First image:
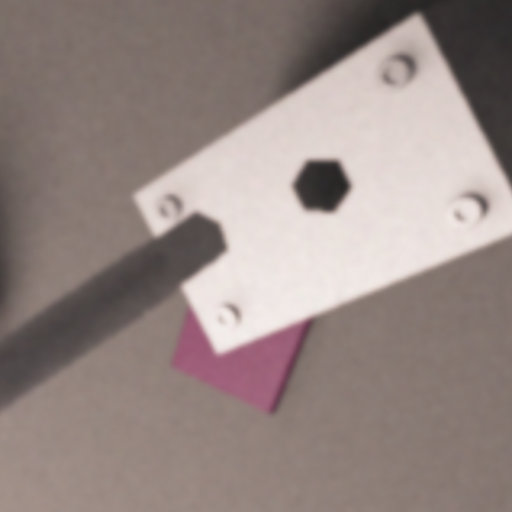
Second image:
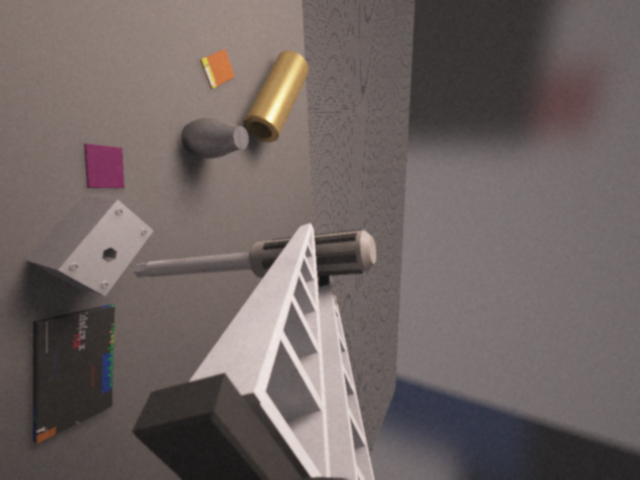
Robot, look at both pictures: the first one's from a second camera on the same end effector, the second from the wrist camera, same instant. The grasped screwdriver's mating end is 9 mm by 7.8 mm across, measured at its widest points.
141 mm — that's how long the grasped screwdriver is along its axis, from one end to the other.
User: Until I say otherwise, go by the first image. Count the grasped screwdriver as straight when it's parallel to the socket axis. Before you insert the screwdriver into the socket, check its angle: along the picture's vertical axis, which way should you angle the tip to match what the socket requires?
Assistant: Down
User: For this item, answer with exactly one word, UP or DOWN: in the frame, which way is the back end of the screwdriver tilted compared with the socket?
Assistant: DOWN
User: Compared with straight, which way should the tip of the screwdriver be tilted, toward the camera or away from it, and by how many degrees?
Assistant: Away from the camera, 13°
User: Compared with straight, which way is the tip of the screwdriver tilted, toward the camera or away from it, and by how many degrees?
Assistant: Toward the camera, 13°
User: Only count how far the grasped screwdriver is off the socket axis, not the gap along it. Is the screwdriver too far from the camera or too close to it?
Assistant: Too close to the camera, by 4.4 mm.
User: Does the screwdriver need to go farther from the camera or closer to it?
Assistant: Farther from the camera, by 4.4 mm.
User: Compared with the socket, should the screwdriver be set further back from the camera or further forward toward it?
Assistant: Further back
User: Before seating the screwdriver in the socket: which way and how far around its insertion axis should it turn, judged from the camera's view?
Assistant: counterclockwise 19°
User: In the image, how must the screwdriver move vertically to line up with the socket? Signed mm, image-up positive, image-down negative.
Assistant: -2.3 mm
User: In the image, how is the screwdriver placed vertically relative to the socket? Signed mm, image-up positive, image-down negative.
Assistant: +2.3 mm
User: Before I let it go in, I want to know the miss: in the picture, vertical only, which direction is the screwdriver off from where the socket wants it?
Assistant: Up
